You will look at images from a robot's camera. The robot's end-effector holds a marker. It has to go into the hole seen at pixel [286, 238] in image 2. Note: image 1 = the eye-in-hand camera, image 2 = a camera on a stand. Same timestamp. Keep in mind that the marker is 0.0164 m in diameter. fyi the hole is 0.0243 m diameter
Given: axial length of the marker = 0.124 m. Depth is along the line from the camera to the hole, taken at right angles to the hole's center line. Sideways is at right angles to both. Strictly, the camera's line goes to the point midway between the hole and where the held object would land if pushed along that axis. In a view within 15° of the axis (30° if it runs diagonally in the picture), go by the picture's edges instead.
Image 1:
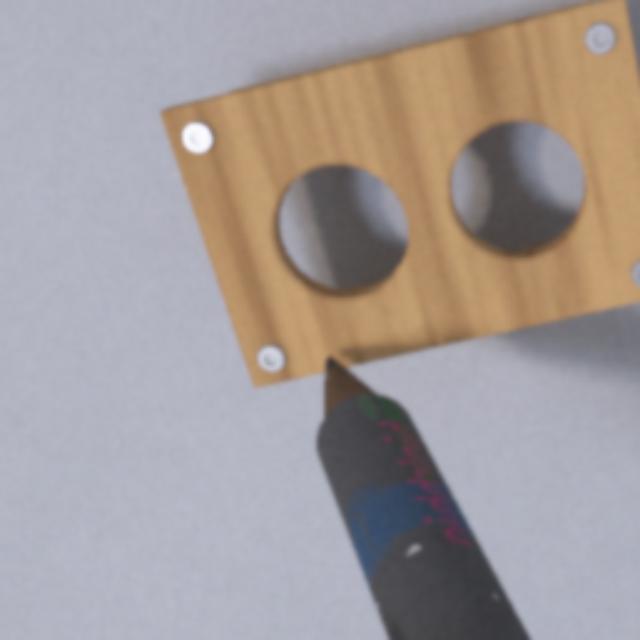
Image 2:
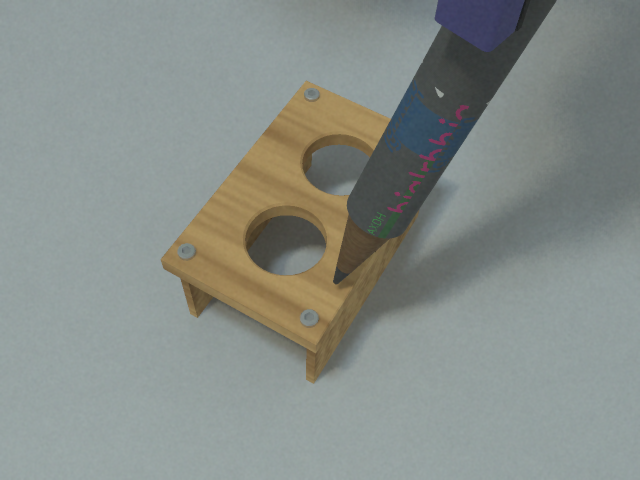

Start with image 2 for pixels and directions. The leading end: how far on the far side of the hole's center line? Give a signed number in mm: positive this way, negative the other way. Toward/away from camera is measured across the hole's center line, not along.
-17.0
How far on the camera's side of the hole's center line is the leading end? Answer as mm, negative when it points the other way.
+17.0
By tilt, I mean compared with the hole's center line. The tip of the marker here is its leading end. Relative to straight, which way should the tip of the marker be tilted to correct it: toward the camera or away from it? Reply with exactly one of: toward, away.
away
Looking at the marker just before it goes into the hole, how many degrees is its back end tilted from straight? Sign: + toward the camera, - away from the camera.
-9°
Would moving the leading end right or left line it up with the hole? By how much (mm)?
left, 14.6 mm
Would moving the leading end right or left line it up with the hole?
left
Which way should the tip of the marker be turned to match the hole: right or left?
Right
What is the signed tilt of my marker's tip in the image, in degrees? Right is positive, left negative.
-18°
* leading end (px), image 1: (329, 360)
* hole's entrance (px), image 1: (341, 233)
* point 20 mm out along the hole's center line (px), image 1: (325, 262)
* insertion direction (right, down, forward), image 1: [0.00, -0.41, 0.91]
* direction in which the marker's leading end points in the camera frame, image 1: [-0.32, -0.49, 0.81]
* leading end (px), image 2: (335, 282)
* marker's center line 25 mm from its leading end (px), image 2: (369, 225)
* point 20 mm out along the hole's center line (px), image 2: (285, 199)
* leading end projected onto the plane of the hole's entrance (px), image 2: (335, 290)
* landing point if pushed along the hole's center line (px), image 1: (333, 351)
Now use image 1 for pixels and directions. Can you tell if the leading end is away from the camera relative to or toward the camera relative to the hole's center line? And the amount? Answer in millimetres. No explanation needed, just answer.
away, 21.0 mm
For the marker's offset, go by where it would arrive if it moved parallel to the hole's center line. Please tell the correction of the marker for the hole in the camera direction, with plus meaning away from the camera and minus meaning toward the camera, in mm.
-21.0 mm
